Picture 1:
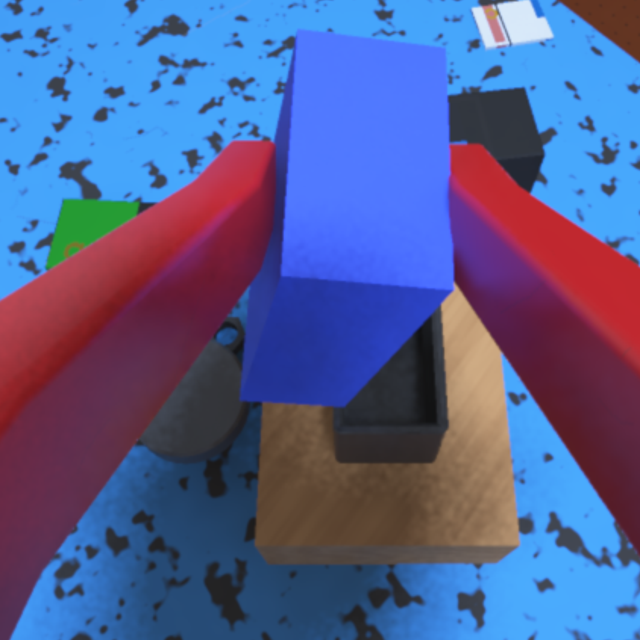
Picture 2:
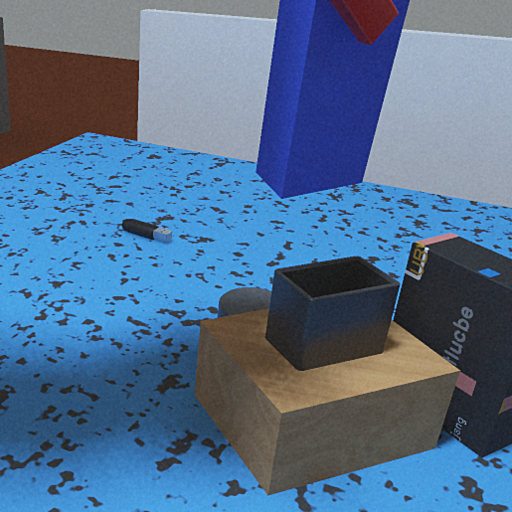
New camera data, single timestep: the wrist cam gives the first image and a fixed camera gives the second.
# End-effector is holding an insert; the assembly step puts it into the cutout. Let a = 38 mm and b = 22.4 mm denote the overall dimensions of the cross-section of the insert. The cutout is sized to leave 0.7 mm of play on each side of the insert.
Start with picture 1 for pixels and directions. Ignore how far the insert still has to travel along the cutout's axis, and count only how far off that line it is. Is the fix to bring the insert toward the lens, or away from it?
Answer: Away from the lens, 5.9 mm.
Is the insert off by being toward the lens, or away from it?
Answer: Toward the lens, 5.9 mm.
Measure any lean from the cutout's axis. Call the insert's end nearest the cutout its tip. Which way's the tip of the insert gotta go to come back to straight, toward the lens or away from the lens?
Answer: Toward
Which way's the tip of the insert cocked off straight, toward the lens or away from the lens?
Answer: Away
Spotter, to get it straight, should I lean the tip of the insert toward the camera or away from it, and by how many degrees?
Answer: Toward the camera, 5°
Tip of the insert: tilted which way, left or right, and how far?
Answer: 10° to the left
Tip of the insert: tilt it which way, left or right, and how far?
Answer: 10° to the right
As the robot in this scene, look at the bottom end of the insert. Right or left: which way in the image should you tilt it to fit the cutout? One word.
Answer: right
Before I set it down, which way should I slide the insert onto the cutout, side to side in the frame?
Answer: Right
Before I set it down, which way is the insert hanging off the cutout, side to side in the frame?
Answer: Left
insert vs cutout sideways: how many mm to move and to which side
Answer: 22.2 mm, right
